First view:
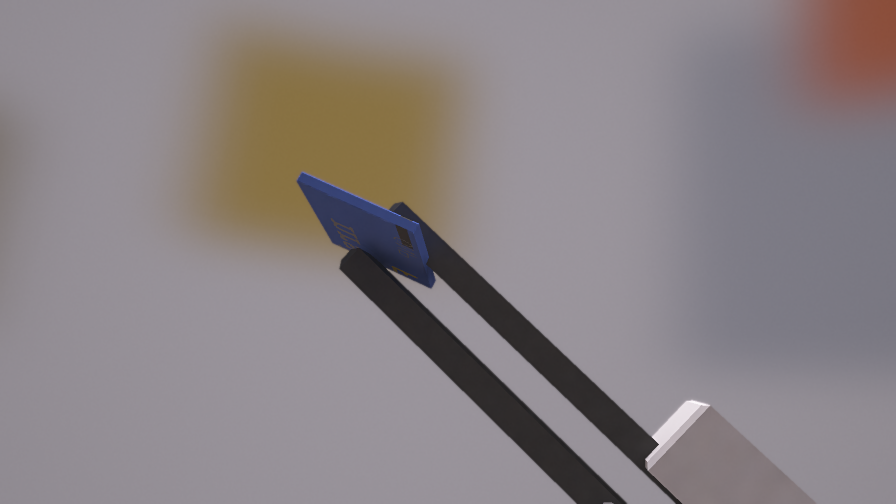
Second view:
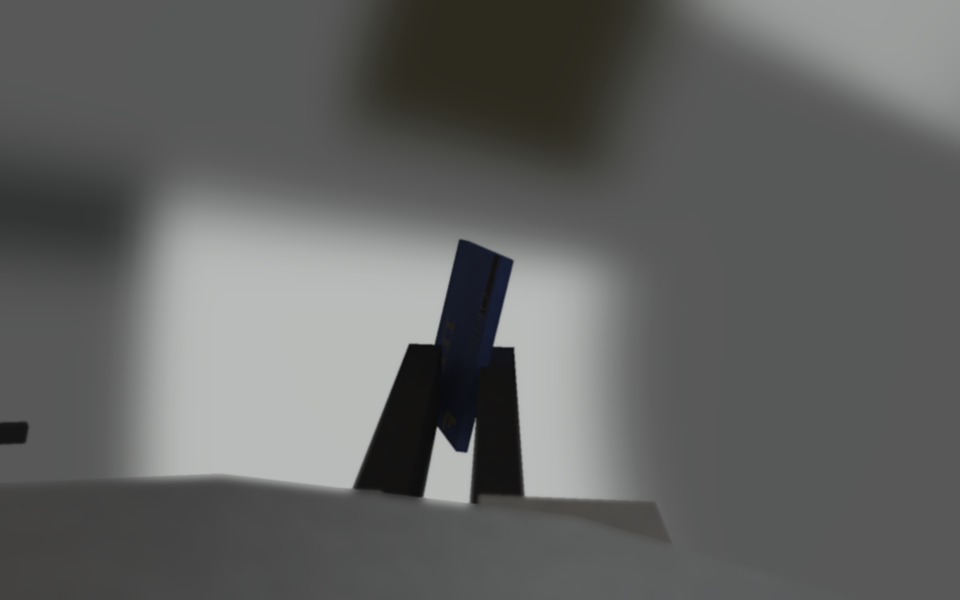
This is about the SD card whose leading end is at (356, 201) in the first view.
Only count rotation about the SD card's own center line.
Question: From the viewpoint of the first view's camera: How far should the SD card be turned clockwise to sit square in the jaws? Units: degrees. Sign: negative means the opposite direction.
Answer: 19
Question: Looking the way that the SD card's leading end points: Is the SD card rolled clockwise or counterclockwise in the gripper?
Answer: clockwise
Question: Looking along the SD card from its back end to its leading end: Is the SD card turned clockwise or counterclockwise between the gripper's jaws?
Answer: clockwise
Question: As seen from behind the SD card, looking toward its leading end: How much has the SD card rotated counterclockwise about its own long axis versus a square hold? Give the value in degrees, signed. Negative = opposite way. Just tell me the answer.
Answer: -19
